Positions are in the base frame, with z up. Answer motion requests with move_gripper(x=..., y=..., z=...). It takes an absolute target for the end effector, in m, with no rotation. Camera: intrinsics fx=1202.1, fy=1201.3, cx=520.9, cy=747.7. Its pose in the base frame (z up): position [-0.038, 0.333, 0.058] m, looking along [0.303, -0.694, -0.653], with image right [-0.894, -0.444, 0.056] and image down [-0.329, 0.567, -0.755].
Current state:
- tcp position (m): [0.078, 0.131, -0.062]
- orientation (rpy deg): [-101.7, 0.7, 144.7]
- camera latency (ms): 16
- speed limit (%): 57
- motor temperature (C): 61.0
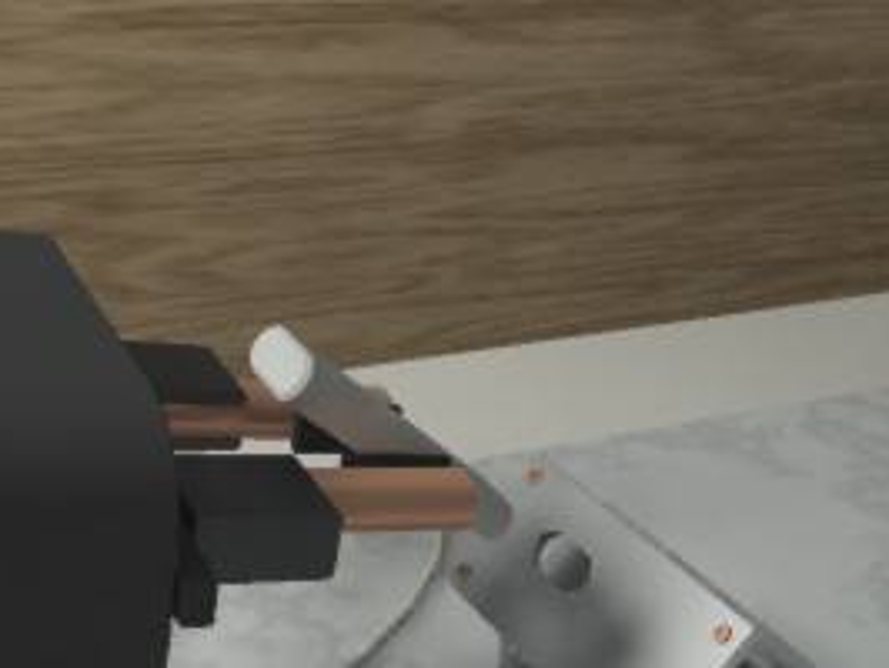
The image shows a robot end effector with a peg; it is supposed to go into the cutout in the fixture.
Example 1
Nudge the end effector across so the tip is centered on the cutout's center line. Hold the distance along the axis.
move_gripper(x=0.078, y=0.131, z=-0.062)
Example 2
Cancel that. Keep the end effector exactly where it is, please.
move_gripper(x=0.078, y=0.131, z=-0.062)
